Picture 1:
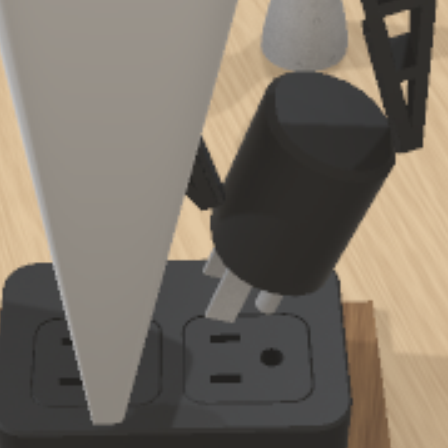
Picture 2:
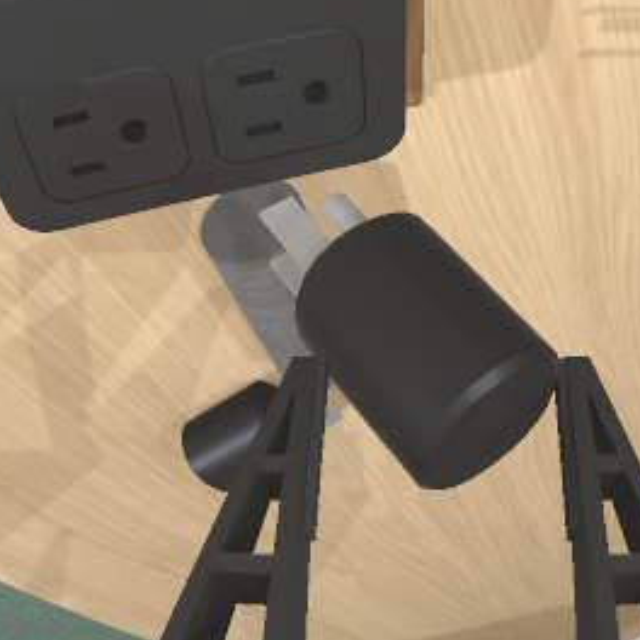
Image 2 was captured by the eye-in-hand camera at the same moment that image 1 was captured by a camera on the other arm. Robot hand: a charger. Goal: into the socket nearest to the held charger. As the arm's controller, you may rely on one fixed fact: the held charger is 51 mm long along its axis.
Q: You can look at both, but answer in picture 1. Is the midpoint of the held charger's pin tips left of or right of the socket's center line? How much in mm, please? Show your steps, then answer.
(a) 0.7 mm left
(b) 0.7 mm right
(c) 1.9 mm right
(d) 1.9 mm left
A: Tip at (239, 301), socket at (247, 357)
Gap along the axis ≈ 25.2 mm
Pushed straight in, it lands at (238, 377)
Its miss has a component of 8.1 px left
Scale that way ≈ 4.25 px/mm
Offset = 8.1 / 4.25 = 1.9 mm
Final answer: d
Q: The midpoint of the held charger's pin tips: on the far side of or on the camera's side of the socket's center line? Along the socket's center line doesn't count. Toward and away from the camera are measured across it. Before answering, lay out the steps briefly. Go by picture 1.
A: Picture 1: tip at (239, 301), socket at (247, 357)
Picture 2: tip at (304, 216), socket at (286, 99)
Let g be the gap along the axis, d the offset away from picture 1's camera, and s the offset to the right in picture 1
s ≈ -1.9 mm
In picture 1 it looks 12.2 mm out along the axis: 0.67 g + 0.75 d = 12.2
In picture 2 it looks 20.5 mm out along the axis: 0.63 g - 0.76 d + 0.13 s = 20.5
Solving: g = 25.3 mm, d = -6.3 mm
Final answer: Camera's side
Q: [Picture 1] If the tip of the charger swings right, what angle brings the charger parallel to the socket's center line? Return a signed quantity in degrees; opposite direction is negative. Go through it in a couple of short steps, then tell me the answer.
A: Tip at (239, 301)
50 mm back along its center line: (330, 125)
If it were straight, that would be at (241, 113)
The difference has a component of 89.6 px right
At about 5.31 px/mm, that's 89.6 / 5.31 = 16.9 mm
Its back end leans asin(16.9 / 50) = 20° that way, so its tip points left
Final answer: +20
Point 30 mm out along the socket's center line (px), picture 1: (248, 265)
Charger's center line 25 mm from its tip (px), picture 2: (387, 310)
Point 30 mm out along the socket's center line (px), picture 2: (320, 209)
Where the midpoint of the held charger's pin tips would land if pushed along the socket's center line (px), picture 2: (278, 125)
